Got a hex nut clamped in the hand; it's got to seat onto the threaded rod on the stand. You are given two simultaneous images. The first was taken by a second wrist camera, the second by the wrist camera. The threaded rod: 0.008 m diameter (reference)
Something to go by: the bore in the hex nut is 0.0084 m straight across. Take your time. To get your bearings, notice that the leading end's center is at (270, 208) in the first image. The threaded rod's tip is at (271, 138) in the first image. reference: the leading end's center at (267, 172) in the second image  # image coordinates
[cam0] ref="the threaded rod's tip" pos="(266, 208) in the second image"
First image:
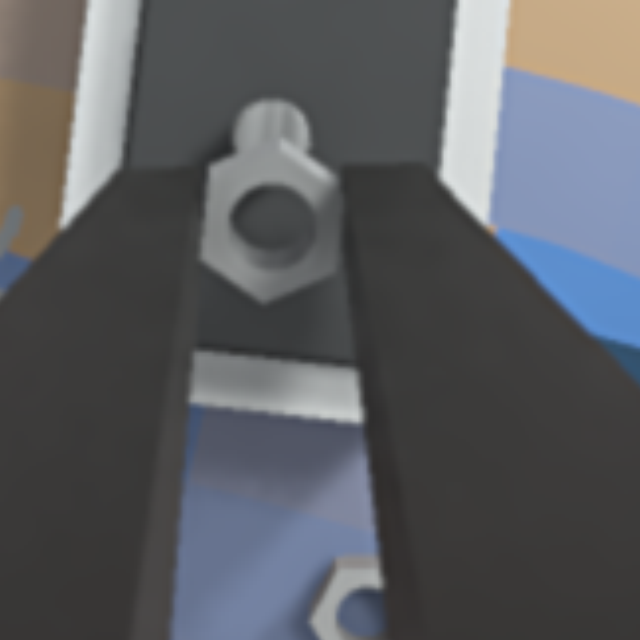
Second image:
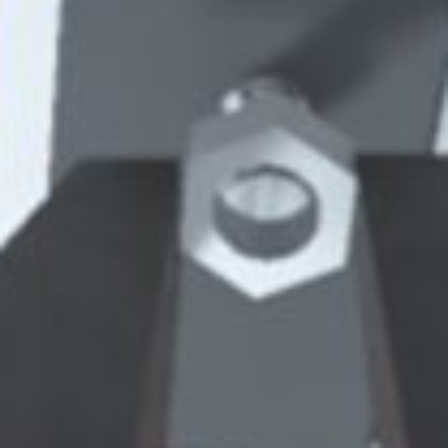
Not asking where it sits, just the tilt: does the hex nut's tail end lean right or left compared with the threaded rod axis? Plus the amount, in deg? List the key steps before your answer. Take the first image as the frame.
Leading end at (270, 208)
10 mm back along its center line: (273, 236)
If it were straight, that would be at (270, 213)
The difference has a component of 2.3 px right
At about 10.93 px/mm, that's 2.3 / 10.93 = 0.2 mm
Its tail end leans asin(0.2 / 10) = 1° that way, so its leading end points left
Answer: Right, 1°
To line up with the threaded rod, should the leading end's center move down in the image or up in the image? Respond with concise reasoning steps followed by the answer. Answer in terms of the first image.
Leading end at (270, 208), threaded rod at (271, 138)
Gap along the axis ≈ 3.7 mm
Pushed straight on, it lands at (270, 207)
Its miss has a component of 68.7 px down in the image
Scale that way ≈ 9.99 px/mm
Offset = 68.7 / 9.99 = 6.9 mm
Answer: Up
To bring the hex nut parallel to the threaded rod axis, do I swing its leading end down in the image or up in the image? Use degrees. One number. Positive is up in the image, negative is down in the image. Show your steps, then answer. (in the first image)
Leading end at (270, 208)
10 mm back along its center line: (273, 236)
If it were straight, that would be at (270, 213)
The difference has a component of 23.1 px down in the image
At about 11.03 px/mm, that's 23.1 / 11.03 = 2.1 mm
Its tail end leans asin(2.1 / 10) = 12° that way, so its leading end points up in the image
Answer: -12
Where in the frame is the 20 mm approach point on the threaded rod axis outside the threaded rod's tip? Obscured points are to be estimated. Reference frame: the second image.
(269, 384)
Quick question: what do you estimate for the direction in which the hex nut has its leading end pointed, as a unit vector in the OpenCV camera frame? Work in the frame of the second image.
[0.01, -0.35, 0.94]
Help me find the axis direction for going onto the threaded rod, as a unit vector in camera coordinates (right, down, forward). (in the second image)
[-0.01, -0.54, 0.84]
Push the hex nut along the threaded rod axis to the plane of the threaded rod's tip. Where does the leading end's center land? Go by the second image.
(267, 144)
